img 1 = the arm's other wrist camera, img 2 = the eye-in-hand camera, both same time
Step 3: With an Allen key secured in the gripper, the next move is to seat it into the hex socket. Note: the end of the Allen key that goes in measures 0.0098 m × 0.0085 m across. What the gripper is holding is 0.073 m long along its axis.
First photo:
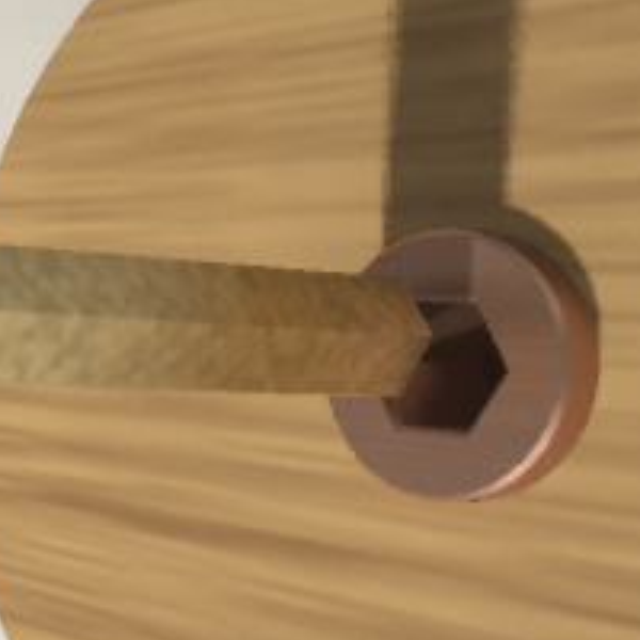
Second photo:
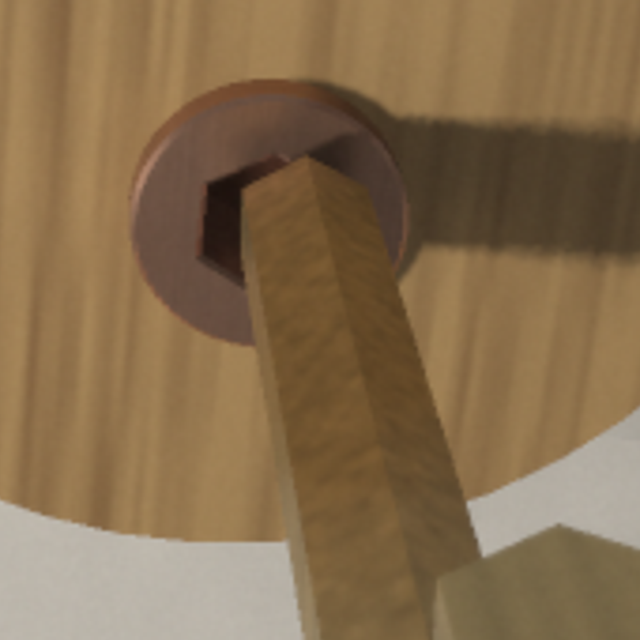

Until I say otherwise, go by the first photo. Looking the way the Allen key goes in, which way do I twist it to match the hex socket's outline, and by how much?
Clockwise, 4°

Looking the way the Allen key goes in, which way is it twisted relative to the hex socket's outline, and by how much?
Counterclockwise, 4°

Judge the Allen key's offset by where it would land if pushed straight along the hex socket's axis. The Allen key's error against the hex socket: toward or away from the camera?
Away

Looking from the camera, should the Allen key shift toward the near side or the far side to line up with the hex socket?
Near side

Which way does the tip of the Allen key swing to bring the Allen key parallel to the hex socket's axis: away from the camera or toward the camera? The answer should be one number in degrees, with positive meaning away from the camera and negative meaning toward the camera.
-2

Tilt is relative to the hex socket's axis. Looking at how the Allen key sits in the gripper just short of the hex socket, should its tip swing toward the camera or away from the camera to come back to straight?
Its tip should swing 2° toward the camera.

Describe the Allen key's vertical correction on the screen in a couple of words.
Move it down

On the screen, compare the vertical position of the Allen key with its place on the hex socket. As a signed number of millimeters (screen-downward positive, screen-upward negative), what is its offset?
-2 mm

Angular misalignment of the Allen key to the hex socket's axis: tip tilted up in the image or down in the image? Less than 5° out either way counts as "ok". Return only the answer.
ok

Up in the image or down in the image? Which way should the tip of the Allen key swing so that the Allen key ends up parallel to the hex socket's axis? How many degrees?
Up, 1°
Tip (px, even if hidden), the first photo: (375, 338)
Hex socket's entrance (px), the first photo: (434, 365)
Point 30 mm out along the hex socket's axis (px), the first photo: (107, 362)
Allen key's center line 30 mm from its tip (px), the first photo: (58, 320)
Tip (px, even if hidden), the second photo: (302, 216)
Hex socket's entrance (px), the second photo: (269, 226)
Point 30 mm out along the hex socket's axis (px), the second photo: (311, 478)
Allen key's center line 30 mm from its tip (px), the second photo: (367, 494)
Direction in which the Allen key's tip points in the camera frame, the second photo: [-0.02, -0.33, 0.95]
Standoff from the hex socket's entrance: 3 mm
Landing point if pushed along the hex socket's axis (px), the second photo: (298, 196)
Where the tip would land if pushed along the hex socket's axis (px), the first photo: (406, 339)

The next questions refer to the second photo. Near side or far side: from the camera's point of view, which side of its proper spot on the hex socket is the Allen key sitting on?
Near side

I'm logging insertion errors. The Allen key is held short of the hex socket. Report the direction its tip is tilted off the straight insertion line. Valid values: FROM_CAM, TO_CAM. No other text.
TO_CAM

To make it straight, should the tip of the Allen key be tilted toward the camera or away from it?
The tip should be tilted 3° away from the camera.
